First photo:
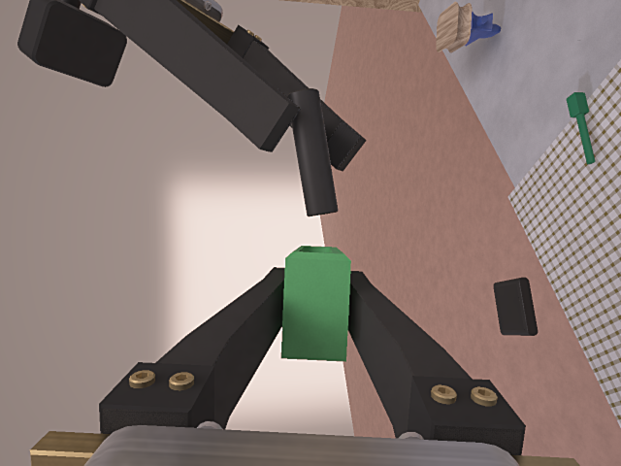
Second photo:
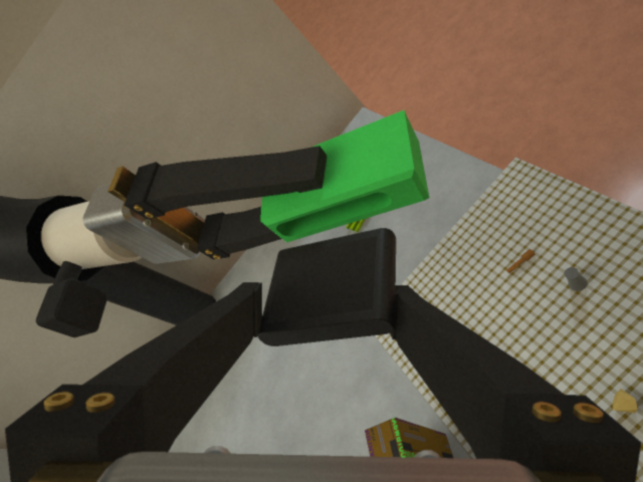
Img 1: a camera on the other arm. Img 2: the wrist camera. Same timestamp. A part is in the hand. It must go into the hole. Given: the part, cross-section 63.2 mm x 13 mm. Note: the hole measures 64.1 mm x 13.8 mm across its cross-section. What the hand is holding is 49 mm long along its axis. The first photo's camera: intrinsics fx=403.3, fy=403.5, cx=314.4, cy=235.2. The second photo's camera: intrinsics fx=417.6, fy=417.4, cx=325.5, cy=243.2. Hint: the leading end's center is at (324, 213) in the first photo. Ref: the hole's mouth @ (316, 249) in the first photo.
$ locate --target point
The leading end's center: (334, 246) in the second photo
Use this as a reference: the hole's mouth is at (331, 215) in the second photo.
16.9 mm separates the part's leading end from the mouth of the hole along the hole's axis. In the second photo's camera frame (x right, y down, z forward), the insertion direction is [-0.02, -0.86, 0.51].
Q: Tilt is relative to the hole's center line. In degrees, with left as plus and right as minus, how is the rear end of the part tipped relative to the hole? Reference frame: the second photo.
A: +8°
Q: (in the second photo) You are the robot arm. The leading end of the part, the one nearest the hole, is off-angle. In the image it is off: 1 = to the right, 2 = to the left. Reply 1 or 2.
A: 1
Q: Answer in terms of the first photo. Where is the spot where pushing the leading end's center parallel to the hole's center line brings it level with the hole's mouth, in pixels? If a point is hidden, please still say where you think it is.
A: (322, 249)
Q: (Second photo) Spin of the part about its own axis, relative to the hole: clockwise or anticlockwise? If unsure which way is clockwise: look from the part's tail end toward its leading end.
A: Clockwise
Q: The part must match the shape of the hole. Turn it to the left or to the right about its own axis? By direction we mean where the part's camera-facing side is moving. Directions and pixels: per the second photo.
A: Left
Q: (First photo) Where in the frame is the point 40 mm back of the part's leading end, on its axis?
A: (310, 128)
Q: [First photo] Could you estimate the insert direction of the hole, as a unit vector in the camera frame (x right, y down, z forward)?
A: [-0.05, 1.00, 0.01]
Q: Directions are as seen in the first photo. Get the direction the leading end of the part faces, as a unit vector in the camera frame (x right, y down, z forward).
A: [0.16, 0.98, 0.06]
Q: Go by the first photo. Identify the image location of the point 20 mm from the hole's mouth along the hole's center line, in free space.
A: (318, 206)
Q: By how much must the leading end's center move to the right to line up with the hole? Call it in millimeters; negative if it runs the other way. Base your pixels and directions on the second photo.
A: -1
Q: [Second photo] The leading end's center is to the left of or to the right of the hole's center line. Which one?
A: Right
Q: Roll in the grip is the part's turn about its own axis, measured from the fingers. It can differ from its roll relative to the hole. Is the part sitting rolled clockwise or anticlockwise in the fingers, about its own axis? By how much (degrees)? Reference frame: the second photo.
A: Anticlockwise, 26°
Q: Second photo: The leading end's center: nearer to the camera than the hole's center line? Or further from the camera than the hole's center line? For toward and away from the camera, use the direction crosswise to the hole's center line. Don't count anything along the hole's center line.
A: Further
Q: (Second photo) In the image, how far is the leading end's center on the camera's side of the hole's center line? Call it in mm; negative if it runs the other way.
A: -3
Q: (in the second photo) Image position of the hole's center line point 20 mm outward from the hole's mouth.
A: (332, 249)
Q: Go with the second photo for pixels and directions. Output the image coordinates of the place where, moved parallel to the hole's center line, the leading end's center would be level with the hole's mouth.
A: (333, 218)
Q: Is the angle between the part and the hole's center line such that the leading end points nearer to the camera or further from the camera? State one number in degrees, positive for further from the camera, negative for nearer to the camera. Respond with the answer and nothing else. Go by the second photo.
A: 10
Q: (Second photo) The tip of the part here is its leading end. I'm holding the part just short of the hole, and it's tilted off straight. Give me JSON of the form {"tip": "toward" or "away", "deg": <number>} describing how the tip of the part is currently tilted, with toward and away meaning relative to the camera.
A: {"tip": "away", "deg": 10}
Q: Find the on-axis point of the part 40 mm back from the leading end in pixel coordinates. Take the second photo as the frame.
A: (324, 316)
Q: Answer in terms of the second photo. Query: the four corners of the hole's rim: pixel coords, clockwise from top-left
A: (272, 226), (384, 189), (394, 204), (286, 238)
